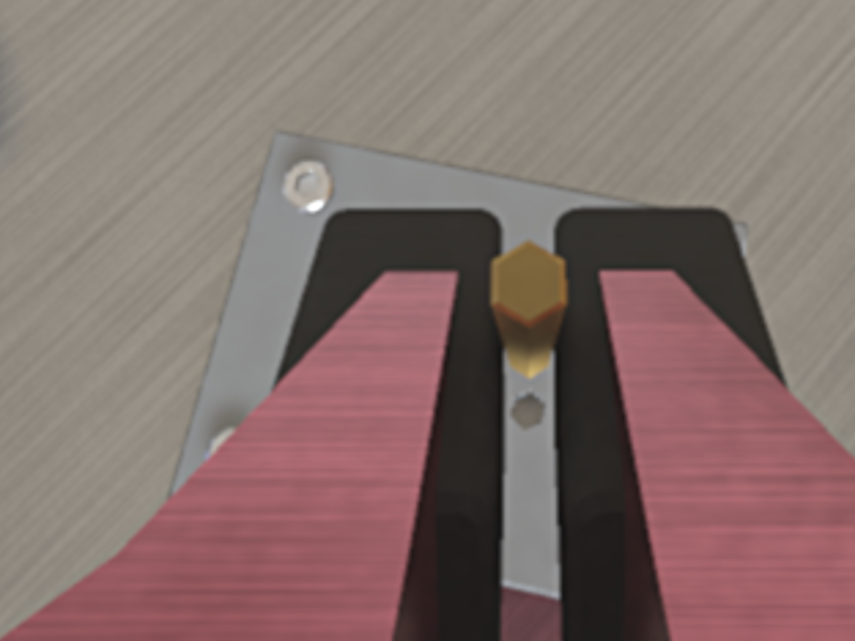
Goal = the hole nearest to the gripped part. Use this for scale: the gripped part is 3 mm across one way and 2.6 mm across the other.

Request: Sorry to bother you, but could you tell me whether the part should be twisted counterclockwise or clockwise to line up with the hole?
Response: Clockwise
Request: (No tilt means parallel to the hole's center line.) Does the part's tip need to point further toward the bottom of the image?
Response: Yes
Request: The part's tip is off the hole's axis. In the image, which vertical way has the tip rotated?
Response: Up
